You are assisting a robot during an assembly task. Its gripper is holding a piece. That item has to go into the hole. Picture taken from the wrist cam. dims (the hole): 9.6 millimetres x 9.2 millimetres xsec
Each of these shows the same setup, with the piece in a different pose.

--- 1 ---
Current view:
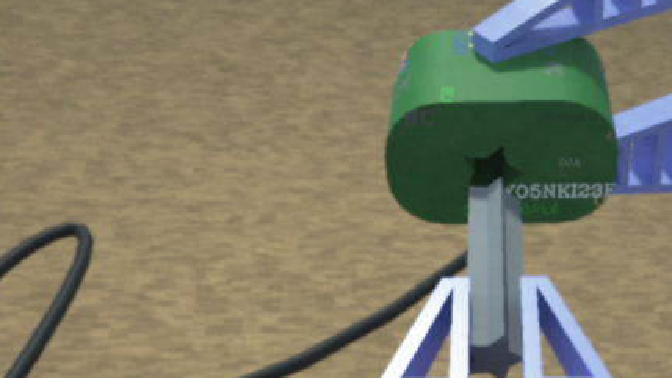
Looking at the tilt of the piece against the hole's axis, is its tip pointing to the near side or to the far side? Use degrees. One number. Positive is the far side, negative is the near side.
0.0
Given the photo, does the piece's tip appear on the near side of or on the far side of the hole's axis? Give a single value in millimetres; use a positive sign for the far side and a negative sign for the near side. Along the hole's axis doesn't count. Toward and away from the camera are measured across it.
0.0
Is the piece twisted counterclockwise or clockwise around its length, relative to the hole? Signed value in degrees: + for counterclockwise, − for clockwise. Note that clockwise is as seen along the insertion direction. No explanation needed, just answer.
0.0
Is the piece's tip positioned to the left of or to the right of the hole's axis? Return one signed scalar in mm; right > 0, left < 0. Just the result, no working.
0.0
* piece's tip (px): [492, 199]
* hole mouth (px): [492, 173]
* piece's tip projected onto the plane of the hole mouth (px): [492, 173]

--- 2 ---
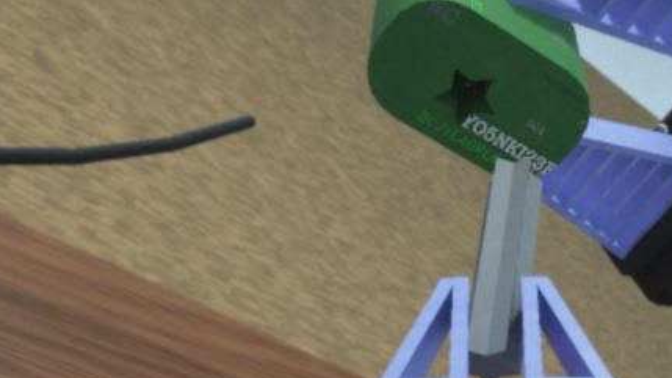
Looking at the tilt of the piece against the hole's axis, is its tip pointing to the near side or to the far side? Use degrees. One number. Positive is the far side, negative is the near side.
-8.6
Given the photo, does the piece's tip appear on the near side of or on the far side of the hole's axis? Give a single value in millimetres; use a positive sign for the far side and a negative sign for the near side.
4.6
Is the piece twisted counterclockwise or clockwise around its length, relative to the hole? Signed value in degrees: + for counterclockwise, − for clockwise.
21.8
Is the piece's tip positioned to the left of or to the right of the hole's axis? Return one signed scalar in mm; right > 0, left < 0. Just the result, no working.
6.4
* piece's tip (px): [515, 175]
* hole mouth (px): [466, 97]
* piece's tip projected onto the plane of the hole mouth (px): [510, 122]

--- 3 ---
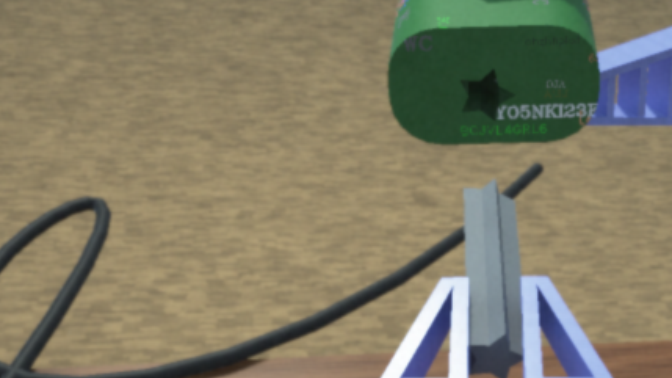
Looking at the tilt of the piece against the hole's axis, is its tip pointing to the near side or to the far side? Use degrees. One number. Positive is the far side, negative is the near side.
0.6
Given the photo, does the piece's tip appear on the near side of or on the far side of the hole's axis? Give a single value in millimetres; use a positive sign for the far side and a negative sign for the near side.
1.9
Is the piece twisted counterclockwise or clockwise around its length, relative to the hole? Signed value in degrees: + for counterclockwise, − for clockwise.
-0.8
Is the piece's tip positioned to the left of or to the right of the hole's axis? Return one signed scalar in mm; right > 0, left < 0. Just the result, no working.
0.2
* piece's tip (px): [486, 201]
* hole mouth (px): [485, 95]
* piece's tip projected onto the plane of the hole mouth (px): [486, 106]

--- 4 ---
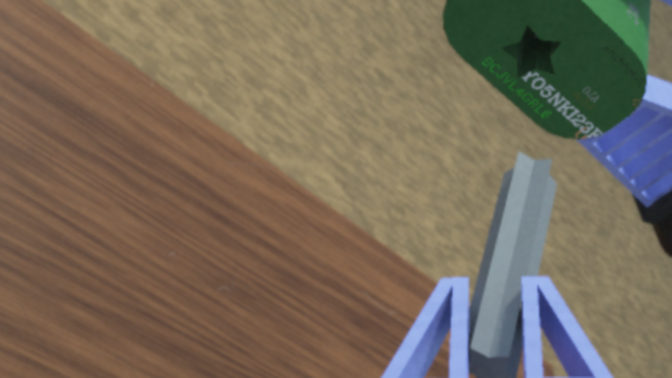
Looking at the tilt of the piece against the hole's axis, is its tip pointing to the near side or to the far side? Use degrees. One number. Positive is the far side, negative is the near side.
-4.2
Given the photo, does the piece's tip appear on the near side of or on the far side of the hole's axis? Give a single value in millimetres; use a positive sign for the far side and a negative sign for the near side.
2.4
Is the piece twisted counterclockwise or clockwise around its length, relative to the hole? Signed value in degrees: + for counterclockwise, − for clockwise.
17.8
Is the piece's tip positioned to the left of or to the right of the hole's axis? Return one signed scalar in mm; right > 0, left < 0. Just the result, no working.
2.7
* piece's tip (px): [531, 171]
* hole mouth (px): [532, 53]
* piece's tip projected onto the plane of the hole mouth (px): [547, 69]

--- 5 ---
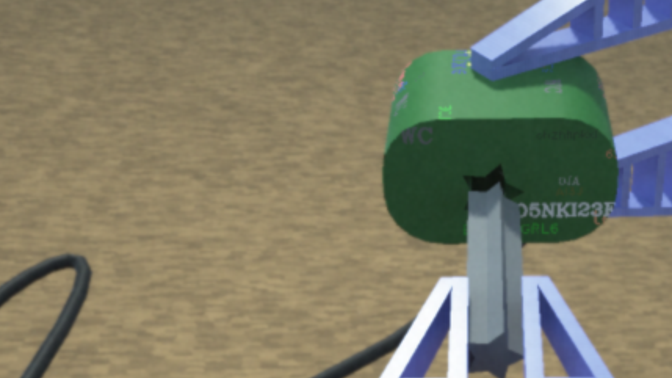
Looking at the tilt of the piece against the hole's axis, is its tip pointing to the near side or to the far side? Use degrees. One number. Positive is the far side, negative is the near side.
0.0
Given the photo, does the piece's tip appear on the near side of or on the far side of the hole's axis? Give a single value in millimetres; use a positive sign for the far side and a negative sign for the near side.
0.0
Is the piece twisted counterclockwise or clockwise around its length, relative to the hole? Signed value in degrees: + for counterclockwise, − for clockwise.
0.0
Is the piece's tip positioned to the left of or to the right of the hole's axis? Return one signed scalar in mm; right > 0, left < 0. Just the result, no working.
0.1
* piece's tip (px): [491, 204]
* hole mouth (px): [490, 192]
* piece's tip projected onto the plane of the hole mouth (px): [491, 192]

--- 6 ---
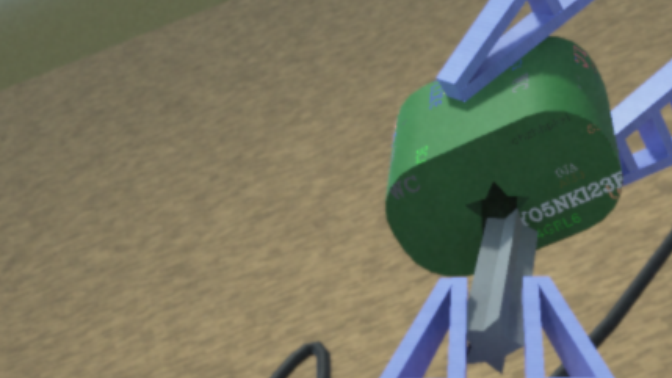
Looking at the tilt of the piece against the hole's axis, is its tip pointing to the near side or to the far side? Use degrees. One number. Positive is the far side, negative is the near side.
11.7
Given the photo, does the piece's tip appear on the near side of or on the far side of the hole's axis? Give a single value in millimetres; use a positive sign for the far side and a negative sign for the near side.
3.3
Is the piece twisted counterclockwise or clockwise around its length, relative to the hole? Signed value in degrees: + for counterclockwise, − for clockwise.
-22.6
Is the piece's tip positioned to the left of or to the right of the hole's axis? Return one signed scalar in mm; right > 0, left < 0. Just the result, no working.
1.7
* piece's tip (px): [510, 232]
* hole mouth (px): [498, 210]
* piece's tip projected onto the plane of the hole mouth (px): [510, 229]

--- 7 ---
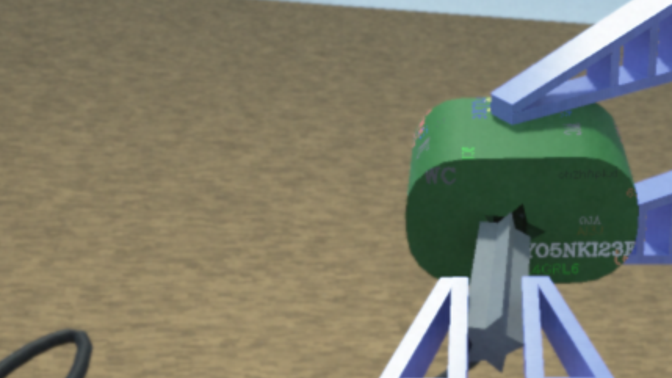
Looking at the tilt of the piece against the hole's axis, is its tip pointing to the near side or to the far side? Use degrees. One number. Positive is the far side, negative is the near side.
6.9
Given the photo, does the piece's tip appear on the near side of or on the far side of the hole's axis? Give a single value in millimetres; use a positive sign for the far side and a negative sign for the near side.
-0.6
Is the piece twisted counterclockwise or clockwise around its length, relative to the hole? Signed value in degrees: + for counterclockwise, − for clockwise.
0.0
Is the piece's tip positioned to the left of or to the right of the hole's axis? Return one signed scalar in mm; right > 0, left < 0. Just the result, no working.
-1.5
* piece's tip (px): [502, 236]
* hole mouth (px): [512, 232]
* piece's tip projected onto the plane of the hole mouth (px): [502, 229]
